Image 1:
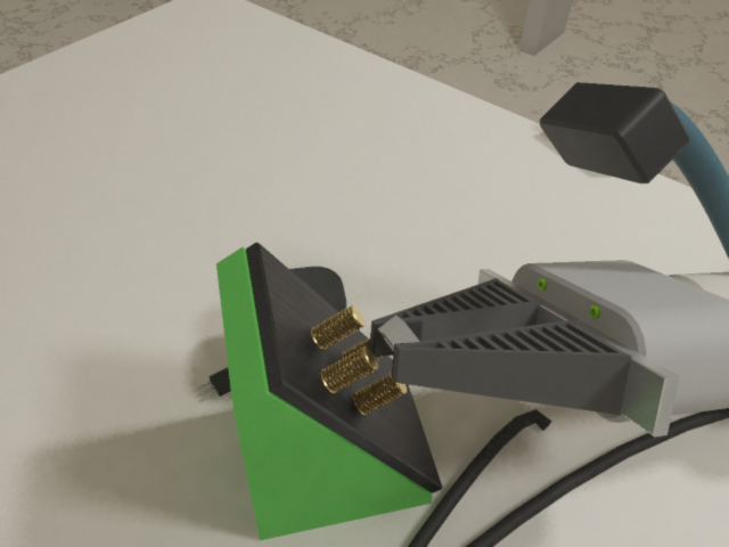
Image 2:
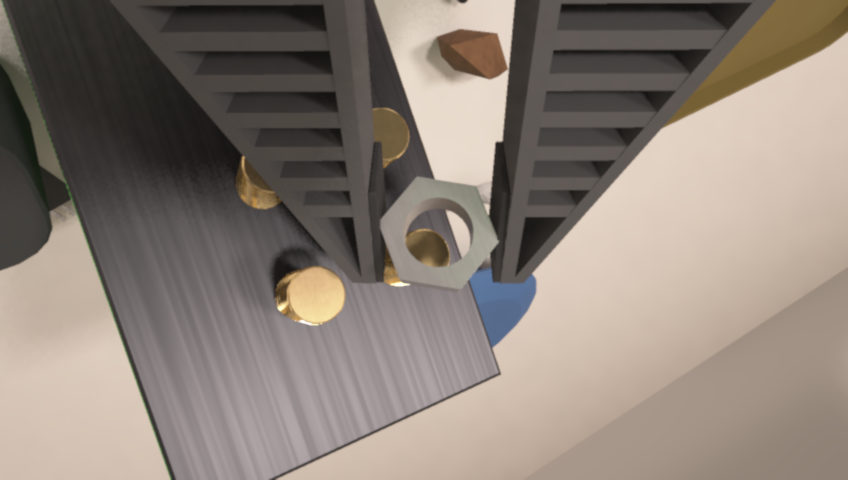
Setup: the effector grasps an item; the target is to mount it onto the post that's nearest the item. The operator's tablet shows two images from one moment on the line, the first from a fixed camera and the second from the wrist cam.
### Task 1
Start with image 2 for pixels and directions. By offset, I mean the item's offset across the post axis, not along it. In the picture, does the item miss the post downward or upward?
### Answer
It misses upward in the picture.
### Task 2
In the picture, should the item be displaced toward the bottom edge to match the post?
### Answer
Yes
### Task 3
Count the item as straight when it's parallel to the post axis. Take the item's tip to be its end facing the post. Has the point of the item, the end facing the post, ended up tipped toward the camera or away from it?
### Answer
Away from it
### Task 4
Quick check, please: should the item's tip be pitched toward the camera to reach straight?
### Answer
Yes
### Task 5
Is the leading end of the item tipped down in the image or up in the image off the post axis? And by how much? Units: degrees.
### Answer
8 deg down
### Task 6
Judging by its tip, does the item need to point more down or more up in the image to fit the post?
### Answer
up
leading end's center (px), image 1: (393, 349)
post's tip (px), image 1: (371, 357)
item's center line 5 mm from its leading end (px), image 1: (404, 340)
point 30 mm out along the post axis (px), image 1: (442, 318)
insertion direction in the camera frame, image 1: [-0.83, 0.50, 0.24]
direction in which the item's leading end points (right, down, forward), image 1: [-0.79, 0.60, -0.10]
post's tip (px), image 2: (425, 255)
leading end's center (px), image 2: (437, 240)
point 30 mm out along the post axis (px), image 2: (504, 240)
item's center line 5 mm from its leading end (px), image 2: (438, 235)
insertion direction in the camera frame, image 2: [-0.34, 0.09, 0.94]
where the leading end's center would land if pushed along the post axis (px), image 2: (421, 244)
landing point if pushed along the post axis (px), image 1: (374, 359)
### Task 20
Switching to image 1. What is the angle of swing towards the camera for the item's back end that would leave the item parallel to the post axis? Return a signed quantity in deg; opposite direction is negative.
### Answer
19
